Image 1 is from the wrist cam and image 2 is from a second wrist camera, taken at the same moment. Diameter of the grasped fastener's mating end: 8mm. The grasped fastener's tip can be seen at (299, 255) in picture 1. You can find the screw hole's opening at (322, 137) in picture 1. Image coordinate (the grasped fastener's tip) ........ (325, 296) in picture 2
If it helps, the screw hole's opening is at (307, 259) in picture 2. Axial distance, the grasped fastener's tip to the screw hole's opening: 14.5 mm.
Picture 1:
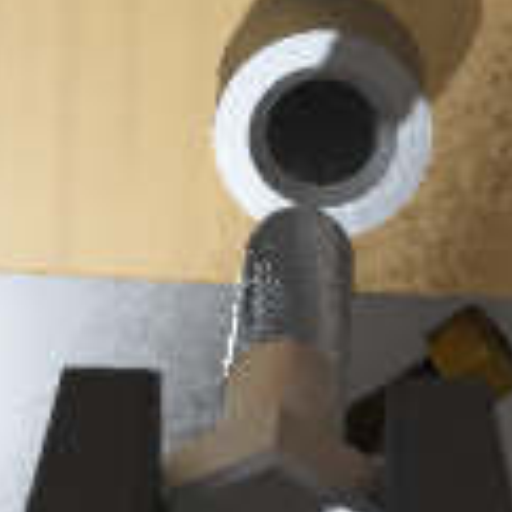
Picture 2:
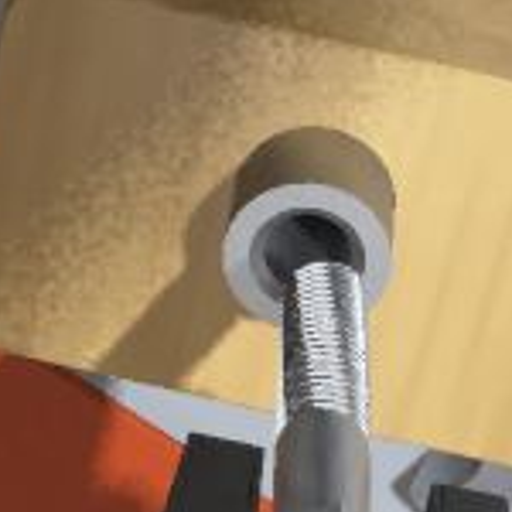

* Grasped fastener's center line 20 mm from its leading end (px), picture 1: (288, 360)
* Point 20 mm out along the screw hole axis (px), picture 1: (325, 226)
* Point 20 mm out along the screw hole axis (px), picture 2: (295, 362)
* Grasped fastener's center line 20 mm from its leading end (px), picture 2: (323, 411)
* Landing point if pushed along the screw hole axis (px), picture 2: (332, 225)
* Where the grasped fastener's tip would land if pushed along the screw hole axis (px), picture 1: (299, 189)

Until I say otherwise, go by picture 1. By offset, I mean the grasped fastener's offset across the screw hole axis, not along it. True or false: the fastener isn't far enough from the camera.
False

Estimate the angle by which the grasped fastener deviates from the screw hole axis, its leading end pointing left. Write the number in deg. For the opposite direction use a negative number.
-2

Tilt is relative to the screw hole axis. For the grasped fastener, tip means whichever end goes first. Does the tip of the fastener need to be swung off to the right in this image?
No.

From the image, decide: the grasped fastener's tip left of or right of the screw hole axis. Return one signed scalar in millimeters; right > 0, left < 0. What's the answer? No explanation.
-1.9

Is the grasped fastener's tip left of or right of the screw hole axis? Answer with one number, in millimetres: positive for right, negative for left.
-1.9

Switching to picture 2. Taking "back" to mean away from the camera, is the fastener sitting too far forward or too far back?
too far forward
